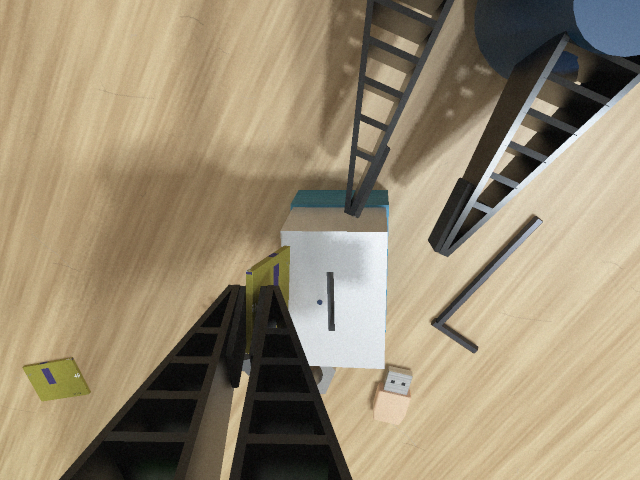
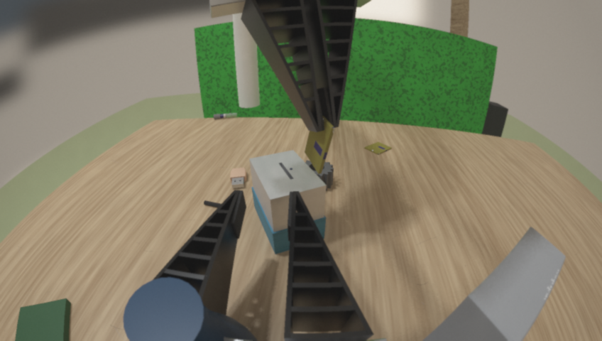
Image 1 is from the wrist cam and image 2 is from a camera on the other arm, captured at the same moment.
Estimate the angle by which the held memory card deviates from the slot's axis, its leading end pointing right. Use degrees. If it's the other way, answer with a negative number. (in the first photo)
10
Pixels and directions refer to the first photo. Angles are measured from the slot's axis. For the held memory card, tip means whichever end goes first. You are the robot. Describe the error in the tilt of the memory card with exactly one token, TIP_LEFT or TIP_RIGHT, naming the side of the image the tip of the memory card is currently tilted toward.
TIP_RIGHT
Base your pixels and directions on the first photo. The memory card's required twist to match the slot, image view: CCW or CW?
CCW
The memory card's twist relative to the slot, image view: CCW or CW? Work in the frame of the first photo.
CW
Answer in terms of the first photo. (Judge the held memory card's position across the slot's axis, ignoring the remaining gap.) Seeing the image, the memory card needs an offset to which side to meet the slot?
The right
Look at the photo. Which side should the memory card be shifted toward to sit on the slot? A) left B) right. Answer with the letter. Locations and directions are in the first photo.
B
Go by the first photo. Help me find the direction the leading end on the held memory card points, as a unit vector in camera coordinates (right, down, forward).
[0.25, -0.20, 0.95]
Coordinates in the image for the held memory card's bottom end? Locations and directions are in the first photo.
(286, 280)
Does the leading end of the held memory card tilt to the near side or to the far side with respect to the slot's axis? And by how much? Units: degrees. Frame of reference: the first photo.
7° to the far side
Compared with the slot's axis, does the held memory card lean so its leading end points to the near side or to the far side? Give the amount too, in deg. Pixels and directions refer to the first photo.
7° to the far side
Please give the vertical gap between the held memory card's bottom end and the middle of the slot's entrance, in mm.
10
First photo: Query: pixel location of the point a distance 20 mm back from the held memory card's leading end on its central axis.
(264, 299)
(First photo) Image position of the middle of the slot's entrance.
(330, 302)
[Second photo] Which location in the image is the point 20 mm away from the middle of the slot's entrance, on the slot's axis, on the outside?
(284, 144)
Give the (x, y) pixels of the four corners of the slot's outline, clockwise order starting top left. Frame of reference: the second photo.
(278, 163), (281, 162), (293, 178), (290, 179)
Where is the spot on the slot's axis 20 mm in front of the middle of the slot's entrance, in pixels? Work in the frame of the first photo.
(325, 332)
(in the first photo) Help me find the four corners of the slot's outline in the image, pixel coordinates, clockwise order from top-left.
(326, 272), (333, 272), (334, 331), (328, 330)
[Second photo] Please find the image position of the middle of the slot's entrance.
(285, 170)
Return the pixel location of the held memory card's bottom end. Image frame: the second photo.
(312, 162)
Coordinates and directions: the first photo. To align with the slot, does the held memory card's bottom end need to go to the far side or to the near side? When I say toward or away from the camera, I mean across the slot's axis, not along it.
Far side
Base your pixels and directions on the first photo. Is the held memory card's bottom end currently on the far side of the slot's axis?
No
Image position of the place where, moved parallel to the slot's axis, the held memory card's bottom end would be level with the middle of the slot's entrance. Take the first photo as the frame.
(291, 267)
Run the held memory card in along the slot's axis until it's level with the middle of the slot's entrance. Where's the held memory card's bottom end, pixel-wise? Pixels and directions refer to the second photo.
(312, 175)
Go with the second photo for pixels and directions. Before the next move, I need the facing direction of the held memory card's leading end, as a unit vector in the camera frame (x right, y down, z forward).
[-0.19, 0.79, 0.58]
